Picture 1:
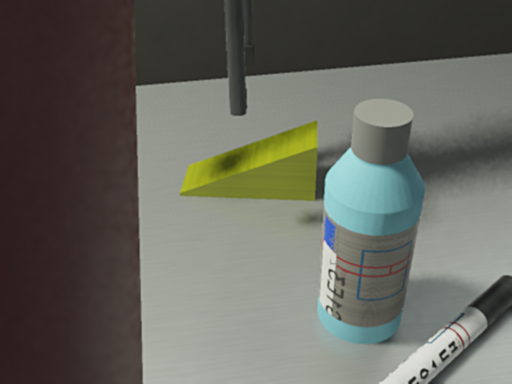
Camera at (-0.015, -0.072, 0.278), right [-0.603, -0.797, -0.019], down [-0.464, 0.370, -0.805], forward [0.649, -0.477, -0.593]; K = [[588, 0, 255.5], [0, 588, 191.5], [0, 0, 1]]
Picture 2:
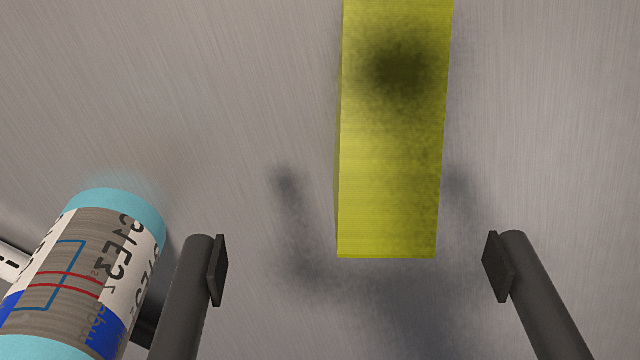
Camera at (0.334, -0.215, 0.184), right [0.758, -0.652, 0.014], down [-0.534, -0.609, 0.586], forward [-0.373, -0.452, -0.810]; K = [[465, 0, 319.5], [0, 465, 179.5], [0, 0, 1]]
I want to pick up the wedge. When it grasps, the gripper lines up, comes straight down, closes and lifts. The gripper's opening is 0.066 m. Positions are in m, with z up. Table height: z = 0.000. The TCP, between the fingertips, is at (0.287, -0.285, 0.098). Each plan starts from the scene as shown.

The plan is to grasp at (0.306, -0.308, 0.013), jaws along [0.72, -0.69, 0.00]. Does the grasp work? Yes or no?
Yes

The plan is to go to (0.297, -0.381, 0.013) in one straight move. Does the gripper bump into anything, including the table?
Yes

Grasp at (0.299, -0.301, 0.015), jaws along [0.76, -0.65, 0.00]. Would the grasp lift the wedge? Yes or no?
Yes
